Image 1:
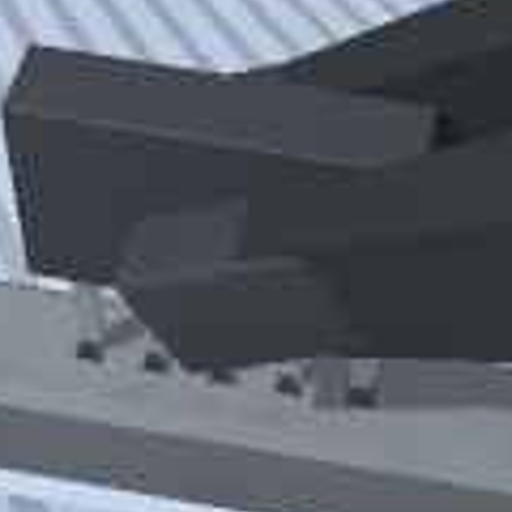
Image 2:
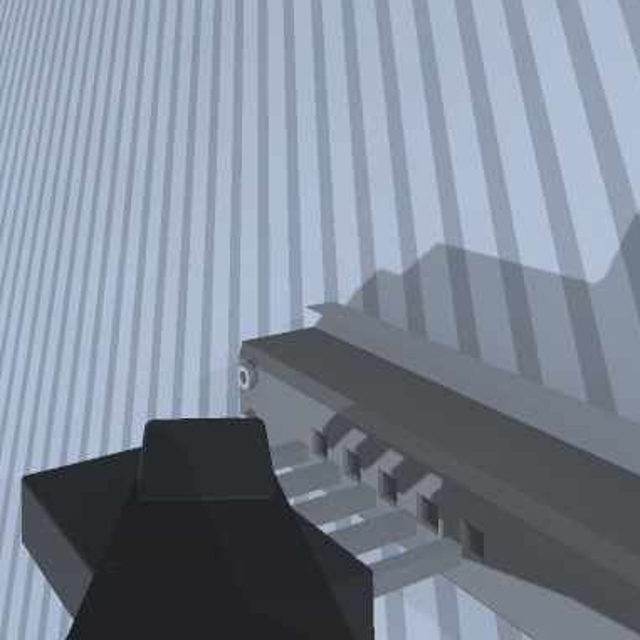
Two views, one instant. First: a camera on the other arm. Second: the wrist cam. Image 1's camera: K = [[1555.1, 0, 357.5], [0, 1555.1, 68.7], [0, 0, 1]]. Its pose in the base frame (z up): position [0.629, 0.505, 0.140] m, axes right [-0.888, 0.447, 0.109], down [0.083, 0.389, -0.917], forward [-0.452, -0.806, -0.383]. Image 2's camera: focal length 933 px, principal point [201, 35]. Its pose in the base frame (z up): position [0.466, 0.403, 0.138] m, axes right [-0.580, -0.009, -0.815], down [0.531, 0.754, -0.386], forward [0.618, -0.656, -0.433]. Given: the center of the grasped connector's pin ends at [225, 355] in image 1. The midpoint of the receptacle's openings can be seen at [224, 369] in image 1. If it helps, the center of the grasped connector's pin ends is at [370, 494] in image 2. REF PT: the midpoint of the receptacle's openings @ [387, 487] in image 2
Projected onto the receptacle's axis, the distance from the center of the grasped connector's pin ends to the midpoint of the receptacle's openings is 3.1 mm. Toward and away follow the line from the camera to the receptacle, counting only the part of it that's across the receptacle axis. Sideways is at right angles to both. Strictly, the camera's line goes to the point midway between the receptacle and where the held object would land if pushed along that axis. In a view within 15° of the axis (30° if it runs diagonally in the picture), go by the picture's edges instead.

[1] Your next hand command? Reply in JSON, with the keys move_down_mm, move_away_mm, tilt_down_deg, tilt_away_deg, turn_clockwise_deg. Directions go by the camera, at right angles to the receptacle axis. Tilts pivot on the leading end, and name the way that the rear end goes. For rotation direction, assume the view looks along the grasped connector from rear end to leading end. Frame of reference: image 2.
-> {"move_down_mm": -0.2, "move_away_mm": 0.1, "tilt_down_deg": 0, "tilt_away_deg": 0, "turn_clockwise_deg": 0}
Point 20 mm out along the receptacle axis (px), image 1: [221, 267]
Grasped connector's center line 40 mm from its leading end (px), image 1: [221, 124]
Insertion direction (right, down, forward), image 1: [-0.05, 0.69, 0.72]
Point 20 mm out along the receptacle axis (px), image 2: [264, 526]
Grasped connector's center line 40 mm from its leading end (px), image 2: [97, 581]
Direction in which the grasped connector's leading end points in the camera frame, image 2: [0.88, -0.02, 0.48]
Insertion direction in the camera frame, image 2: [0.88, -0.02, 0.47]
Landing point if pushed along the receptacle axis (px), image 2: [388, 489]
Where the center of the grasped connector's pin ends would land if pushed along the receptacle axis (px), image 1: [226, 370]
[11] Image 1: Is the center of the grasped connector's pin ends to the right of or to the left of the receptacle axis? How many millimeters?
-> Right, 0.2 mm
